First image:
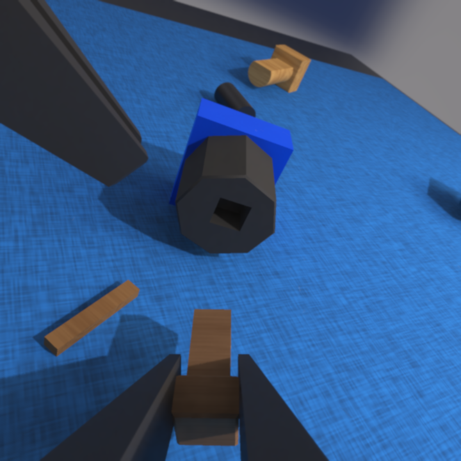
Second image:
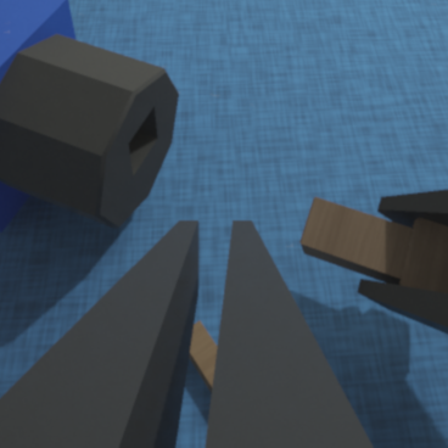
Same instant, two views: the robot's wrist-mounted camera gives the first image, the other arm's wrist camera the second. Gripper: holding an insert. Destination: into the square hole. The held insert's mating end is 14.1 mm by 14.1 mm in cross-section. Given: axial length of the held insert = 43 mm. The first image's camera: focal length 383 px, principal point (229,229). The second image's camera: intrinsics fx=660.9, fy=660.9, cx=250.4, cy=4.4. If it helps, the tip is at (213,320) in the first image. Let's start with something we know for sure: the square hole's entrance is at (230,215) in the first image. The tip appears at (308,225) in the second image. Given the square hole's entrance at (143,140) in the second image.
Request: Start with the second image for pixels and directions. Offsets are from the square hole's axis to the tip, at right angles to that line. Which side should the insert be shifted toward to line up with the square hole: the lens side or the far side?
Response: the lens side
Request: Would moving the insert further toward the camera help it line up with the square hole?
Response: Yes
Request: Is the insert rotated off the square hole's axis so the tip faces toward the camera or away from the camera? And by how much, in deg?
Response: 2 degrees away
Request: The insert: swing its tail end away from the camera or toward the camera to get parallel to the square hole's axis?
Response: Away
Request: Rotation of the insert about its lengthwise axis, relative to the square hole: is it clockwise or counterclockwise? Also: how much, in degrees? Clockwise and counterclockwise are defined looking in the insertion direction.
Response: 20 degrees counterclockwise
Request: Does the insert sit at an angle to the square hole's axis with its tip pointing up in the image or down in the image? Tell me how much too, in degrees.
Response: 1 degree down
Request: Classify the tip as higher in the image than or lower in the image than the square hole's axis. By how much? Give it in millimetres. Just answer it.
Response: 6.9 mm lower
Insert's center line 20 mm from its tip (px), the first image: (210,365)
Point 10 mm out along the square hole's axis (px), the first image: (229,228)
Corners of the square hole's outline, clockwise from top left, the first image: (220,197), (251,207), (239,231), (209,222)
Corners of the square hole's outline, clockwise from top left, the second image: (154,105), (157,138), (133,176), (128,143)
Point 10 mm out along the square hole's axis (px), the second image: (172,151)
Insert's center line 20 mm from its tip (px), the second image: (373,247)
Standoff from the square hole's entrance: 55.5 mm
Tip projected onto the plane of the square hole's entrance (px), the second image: (144,165)
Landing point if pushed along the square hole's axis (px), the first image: (220,230)
